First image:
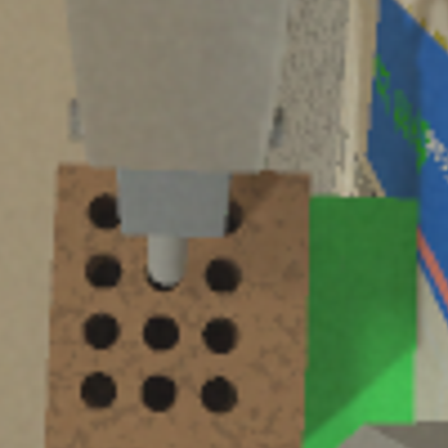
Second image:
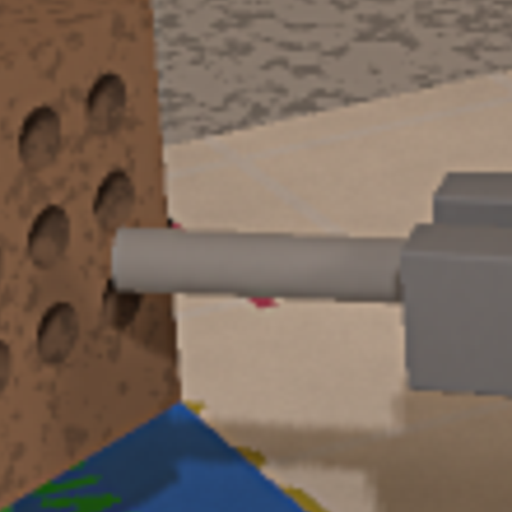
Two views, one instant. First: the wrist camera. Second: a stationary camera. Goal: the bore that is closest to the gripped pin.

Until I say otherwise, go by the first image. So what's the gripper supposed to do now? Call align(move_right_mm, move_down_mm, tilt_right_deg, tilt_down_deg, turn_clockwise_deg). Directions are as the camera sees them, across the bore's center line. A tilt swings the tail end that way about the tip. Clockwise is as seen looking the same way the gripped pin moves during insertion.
align(-0.7, 0.3, -1, 21, 0)
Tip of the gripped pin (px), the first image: (167, 267)
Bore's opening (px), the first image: (163, 273)
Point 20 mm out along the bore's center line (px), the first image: (163, 264)
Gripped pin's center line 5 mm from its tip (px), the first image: (167, 254)
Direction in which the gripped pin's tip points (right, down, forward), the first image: [0.01, 0.48, 0.88]
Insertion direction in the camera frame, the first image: [0.02, 0.12, 0.99]
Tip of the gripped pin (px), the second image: (121, 259)
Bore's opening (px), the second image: (48, 237)
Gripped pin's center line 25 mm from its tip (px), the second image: (349, 269)
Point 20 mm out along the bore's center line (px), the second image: (196, 272)
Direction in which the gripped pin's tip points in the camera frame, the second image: [-0.96, -0.06, 0.27]
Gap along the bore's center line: 9.6 mm
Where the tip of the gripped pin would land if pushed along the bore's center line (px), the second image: (51, 242)
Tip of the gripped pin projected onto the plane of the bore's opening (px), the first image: (167, 271)
